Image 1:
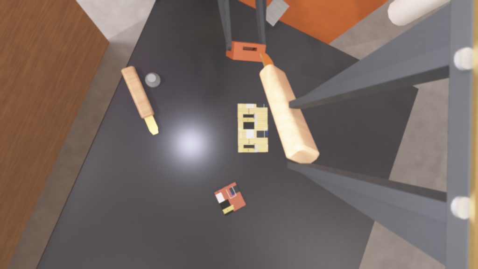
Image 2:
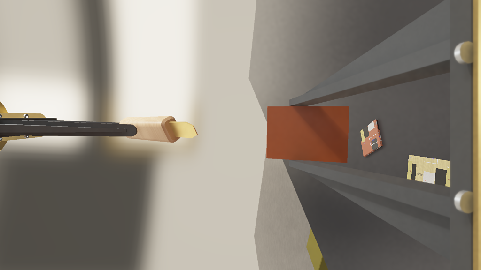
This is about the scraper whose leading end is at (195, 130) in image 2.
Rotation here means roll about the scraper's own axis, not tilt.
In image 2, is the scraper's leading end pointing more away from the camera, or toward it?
toward

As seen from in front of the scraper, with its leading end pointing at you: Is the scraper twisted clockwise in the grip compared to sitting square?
no

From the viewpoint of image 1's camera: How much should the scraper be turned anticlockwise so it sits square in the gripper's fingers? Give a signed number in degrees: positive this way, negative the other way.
27
